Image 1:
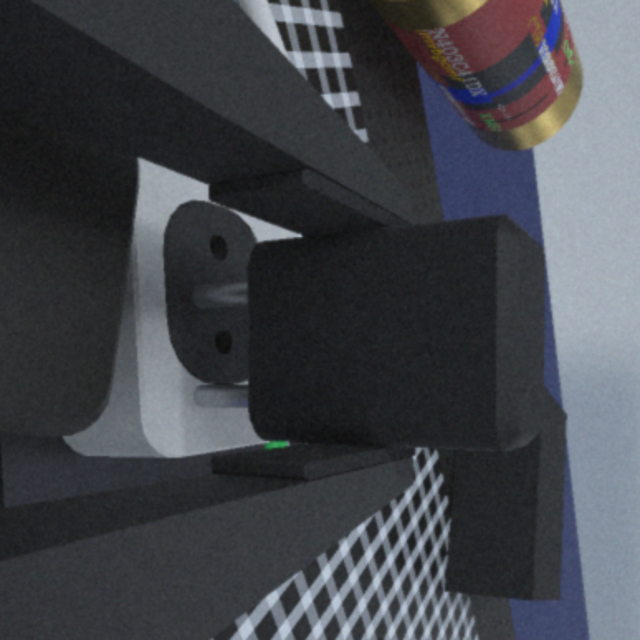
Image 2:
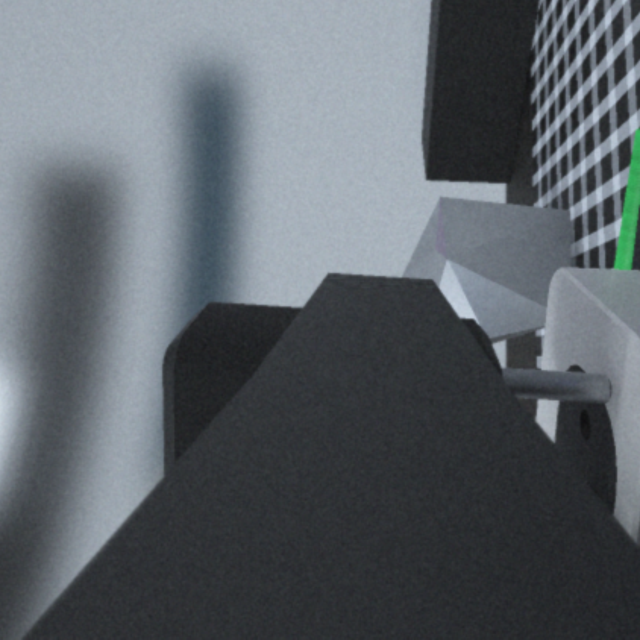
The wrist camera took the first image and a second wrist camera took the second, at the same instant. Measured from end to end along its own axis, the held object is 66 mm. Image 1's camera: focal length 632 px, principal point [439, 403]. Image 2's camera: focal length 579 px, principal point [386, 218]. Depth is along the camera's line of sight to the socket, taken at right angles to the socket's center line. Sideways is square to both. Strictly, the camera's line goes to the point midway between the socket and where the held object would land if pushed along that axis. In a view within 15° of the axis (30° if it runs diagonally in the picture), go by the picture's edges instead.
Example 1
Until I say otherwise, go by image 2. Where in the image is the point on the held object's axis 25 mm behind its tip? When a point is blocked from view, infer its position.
[440, 433]

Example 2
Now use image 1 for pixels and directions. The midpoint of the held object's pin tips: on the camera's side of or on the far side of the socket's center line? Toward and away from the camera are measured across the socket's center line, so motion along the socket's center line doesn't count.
camera's side

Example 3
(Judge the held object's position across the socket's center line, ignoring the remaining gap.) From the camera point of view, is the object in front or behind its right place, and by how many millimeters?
In front, 8.7 mm

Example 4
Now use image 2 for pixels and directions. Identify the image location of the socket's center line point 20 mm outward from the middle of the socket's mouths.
[464, 470]

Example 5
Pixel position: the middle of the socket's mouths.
[579, 474]

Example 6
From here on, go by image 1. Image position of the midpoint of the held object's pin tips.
[199, 346]

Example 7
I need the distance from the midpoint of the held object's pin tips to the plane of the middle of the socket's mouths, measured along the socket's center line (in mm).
0.5

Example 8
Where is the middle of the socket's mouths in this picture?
[221, 295]

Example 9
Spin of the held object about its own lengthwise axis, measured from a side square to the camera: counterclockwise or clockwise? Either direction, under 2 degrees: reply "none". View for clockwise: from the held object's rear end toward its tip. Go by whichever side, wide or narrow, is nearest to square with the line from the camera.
clockwise

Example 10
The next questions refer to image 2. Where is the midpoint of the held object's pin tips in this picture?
[598, 443]

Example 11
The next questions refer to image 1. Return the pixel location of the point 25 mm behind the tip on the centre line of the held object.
[308, 343]

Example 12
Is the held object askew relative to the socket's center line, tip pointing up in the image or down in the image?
up

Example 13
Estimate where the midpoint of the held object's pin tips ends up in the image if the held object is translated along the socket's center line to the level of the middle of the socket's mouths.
[197, 346]

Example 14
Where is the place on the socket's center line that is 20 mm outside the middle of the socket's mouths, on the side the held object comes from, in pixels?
[303, 285]

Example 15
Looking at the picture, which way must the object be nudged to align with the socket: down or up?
Up

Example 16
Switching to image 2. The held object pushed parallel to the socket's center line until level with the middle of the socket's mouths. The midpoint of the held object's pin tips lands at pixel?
[601, 443]

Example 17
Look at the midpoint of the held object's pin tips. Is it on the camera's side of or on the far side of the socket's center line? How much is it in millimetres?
12.0 mm to the camera's side

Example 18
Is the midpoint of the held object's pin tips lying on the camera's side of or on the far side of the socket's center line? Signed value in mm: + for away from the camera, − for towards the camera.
-12.0

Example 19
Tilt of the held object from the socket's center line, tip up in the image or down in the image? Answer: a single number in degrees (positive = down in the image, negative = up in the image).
1

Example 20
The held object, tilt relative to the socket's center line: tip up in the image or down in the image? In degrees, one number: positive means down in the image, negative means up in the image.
1
